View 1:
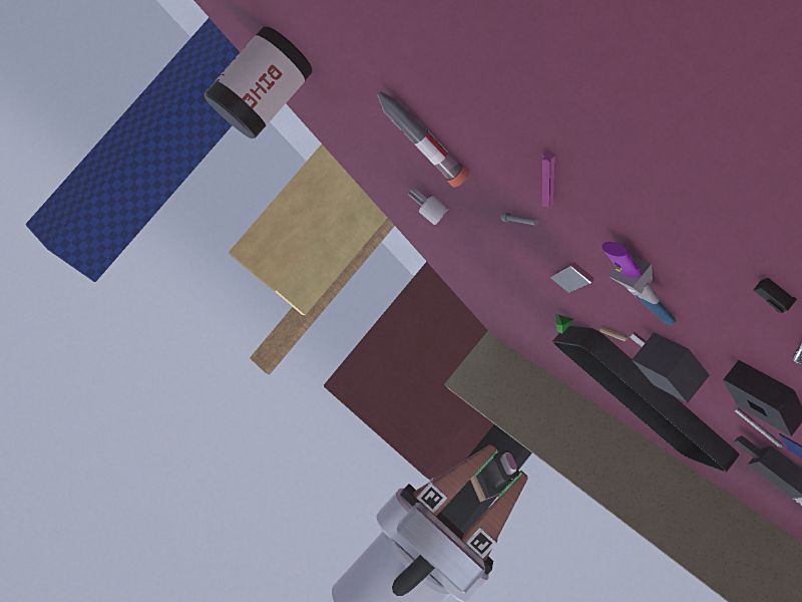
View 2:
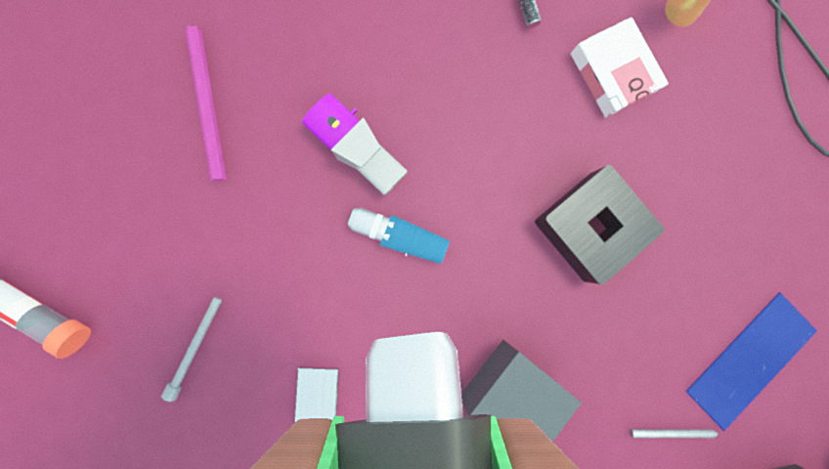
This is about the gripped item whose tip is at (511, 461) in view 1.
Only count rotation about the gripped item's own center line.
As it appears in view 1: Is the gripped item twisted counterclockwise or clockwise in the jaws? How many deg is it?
26.7° clockwise
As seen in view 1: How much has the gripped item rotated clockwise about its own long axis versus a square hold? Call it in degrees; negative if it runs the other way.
+26.7
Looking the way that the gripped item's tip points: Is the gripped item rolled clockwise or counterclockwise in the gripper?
Counterclockwise
